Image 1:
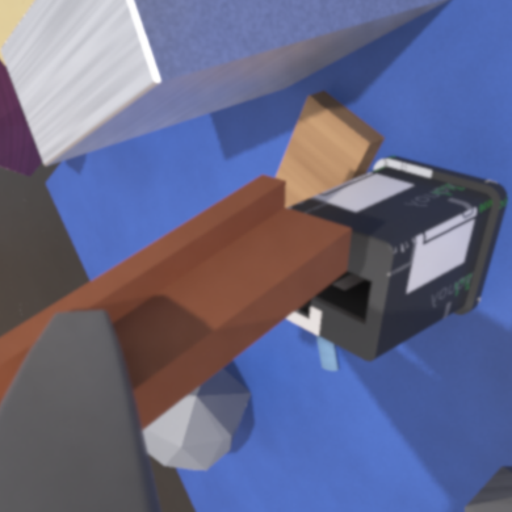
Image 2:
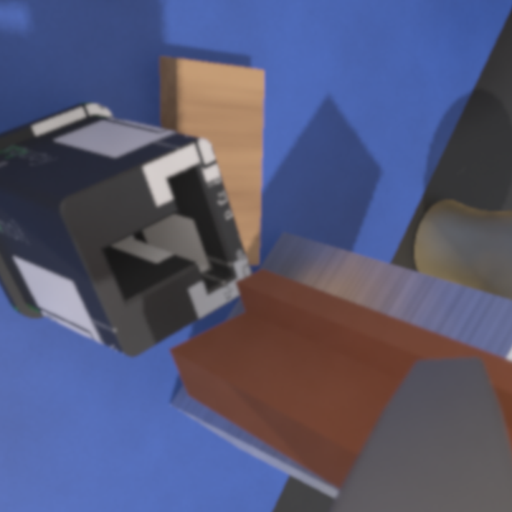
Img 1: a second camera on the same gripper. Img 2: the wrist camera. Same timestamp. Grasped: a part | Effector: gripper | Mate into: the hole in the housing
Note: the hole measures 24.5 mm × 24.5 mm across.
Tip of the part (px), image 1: (306, 232)
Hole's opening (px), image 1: (327, 284)
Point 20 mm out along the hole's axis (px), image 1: (271, 312)
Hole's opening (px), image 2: (169, 249)
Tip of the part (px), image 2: (228, 344)
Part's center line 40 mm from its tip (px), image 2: (342, 402)
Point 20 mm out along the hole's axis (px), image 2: (232, 272)
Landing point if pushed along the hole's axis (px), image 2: (196, 331)
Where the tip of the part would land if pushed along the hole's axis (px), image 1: (338, 217)

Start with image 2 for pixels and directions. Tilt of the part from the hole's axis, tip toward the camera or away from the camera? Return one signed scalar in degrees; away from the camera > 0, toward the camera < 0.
9

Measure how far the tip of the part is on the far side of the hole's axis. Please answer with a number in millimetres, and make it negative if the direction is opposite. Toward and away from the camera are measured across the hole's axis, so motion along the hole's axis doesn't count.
13

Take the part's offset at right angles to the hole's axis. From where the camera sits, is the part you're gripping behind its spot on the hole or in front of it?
Behind
